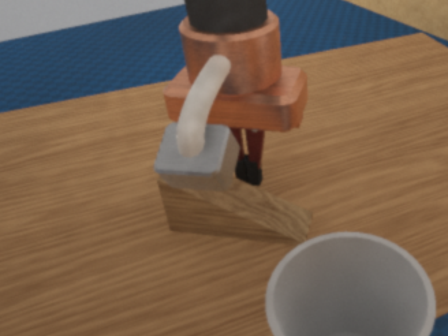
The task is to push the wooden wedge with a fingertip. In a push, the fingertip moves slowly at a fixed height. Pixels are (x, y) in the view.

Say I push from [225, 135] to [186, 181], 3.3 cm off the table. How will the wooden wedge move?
It slides, and turns counterclockwise by about 15° (seen from above).
